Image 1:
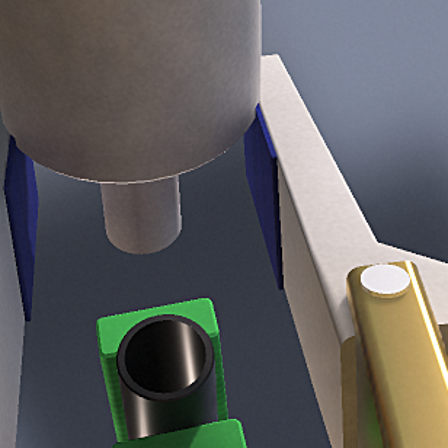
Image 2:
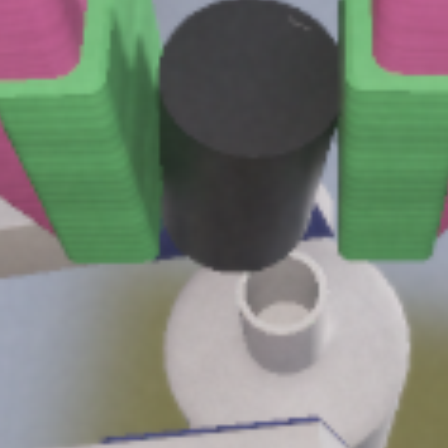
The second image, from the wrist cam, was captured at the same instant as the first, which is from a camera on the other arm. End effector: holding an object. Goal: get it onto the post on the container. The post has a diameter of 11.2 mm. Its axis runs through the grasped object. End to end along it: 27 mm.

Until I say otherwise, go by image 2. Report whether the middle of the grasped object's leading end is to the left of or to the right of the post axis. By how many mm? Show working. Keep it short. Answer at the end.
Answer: Leading end at (235, 204), post at (281, 290)
Gap along the axis ≈ 24.6 mm
Pushed straight on, it lands at (248, 280)
Its miss has a component of 31.8 px to the left
Scale that way ≈ 8.16 px/mm
Offset = 31.8 / 8.16 = 3.9 mm
Answer: 3.9 mm left
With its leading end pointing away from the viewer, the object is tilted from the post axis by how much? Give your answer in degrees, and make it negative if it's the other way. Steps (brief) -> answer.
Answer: If it were straight, the object would be seen about 23° from end-on
It's seen about 24° from end-on
Its tail end leans 24 - 23 = 1° away from the viewer, so its leading end points toward the viewer
Answer: -1
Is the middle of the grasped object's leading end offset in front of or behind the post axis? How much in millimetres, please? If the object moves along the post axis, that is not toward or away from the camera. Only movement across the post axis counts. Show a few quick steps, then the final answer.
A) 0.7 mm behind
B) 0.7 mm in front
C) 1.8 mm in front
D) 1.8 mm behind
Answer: Image 2: leading end at (235, 204), post at (281, 290)
Image 1: leading end at (165, 355), post at (143, 227)
Let g be the gap along the axis, d the offset away from image 2's camera, and s the offset to the right in image 2
s ≈ -3.9 mm
In image 2 it looks 9.4 mm out along the axis: 0.32 g + 0.95 d + 0.04 s = 9.4
In image 1 it looks 20.2 mm out along the axis: 0.71 g + 0.05 d - 0.71 s = 20.2
Solving: g = 24.4 mm, d = 1.8 mm
Answer: D
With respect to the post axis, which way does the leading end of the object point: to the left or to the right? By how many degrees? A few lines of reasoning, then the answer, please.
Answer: Leading end at (235, 204)
20 mm back along its center line: (247, 114)
If it were straight, that would be at (221, 118)
The difference has a component of 25.7 px to the right
At about 11.38 px/mm, that's 25.7 / 11.38 = 2.3 mm
Its tail end leans asin(2.3 / 20) = 7° that way, so its leading end points to the left
Answer: 7 degrees left
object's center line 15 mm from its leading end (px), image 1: (170, 405)
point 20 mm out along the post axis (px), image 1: (152, 317)
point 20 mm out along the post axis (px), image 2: (276, 231)
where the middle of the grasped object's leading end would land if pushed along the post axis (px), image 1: (156, 245)
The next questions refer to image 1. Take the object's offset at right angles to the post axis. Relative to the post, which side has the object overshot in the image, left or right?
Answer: Right
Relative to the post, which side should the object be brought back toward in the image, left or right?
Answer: Left
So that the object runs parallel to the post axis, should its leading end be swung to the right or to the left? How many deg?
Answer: 1 degree right
